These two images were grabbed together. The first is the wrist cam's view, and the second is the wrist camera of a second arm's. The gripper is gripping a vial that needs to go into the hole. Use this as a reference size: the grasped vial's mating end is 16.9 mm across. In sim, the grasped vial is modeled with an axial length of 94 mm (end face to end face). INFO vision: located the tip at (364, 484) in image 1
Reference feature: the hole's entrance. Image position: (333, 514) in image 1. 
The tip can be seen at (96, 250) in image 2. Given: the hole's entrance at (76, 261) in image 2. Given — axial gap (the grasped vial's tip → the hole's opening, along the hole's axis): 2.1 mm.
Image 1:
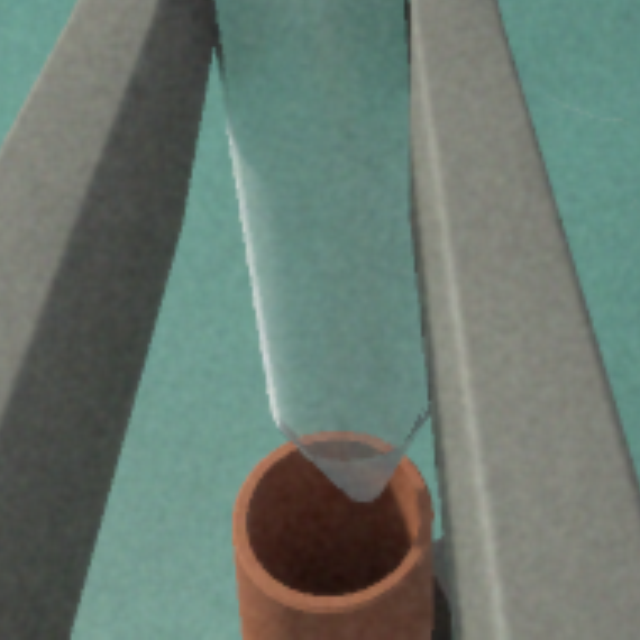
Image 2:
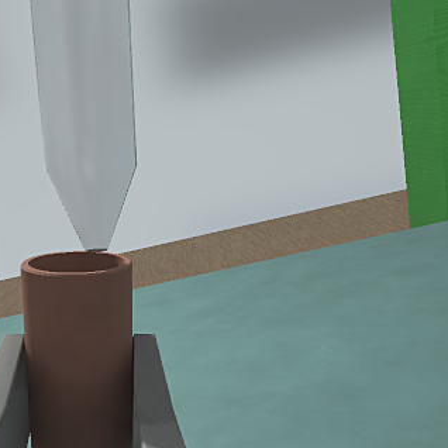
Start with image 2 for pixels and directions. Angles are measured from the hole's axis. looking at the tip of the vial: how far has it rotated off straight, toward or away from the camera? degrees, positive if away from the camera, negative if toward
-2°
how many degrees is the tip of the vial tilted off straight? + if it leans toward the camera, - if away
+2°
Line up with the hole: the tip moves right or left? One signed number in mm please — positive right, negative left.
-4
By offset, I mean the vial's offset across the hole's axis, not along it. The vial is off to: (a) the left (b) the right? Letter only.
b
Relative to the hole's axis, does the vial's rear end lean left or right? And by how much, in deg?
3° left
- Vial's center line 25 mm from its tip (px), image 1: (345, 320)
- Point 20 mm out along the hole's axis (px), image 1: (328, 387)
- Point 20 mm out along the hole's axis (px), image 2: (73, 152)
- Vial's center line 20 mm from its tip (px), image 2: (89, 139)
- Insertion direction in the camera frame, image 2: [0.01, 0.95, 0.32]
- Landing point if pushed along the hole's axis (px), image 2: (96, 261)
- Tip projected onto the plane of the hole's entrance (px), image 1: (364, 496)
